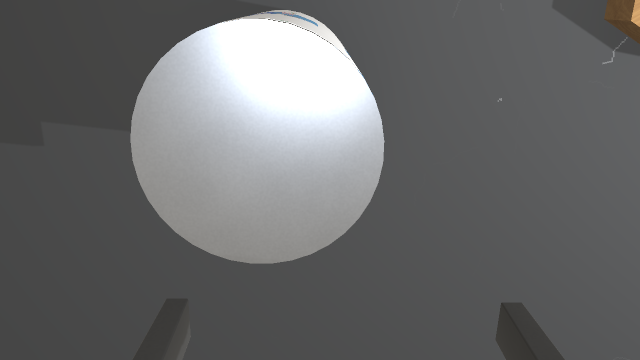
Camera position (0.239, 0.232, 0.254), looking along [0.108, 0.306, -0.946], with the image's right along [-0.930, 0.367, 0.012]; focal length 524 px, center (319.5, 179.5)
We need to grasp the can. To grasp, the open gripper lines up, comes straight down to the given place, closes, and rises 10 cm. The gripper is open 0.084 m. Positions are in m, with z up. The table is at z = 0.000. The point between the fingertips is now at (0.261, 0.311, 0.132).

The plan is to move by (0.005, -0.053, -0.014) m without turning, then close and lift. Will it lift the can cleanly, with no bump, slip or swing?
Yes.

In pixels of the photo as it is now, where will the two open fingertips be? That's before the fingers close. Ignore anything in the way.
(96, 133) and (411, 139)

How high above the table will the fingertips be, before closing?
0.118 m
